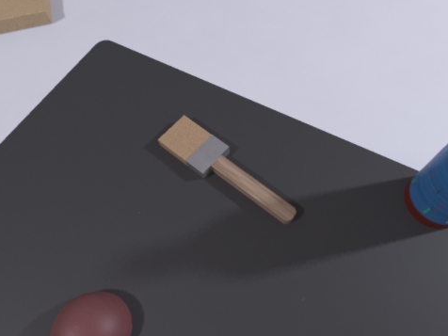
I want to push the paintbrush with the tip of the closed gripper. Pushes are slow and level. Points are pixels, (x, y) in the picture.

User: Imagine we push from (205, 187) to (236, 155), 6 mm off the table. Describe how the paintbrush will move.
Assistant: It slides, and turns counterclockwise by about 20° (seen from above).
